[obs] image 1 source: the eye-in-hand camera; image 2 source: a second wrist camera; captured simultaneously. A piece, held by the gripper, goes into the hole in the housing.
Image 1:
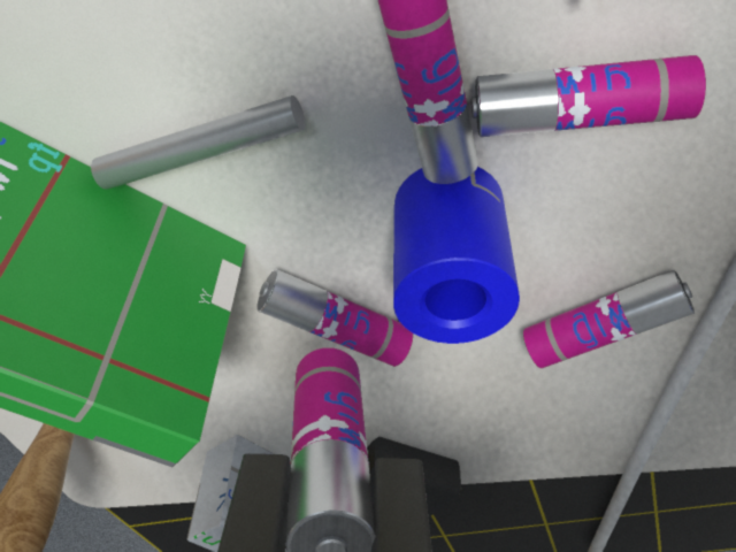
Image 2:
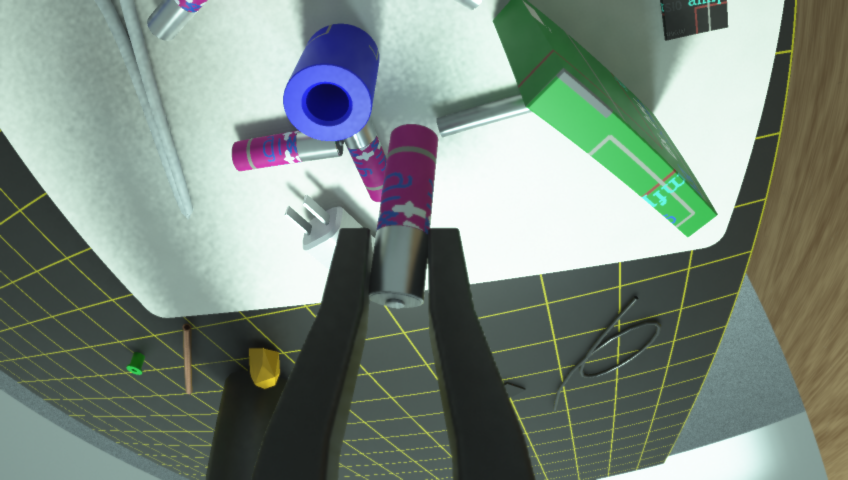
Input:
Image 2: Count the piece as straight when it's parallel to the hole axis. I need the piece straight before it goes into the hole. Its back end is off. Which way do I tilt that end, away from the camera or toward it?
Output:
Toward the camera.
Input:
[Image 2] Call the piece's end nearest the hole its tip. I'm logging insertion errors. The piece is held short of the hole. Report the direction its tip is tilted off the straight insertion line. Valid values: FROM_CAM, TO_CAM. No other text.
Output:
TO_CAM
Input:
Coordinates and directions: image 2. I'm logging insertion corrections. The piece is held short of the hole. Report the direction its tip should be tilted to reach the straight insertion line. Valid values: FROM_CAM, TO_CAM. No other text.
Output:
FROM_CAM
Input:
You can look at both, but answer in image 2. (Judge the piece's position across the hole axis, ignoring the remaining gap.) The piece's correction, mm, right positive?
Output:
-29.1 mm
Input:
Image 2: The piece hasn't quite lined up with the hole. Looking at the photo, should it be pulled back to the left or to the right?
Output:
It should be pulled back to the left.
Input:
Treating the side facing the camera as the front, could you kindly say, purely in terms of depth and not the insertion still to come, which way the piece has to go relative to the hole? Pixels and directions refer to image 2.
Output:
Toward the back
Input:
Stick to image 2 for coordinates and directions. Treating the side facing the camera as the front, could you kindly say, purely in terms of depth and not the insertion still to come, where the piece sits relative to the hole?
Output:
In front of it
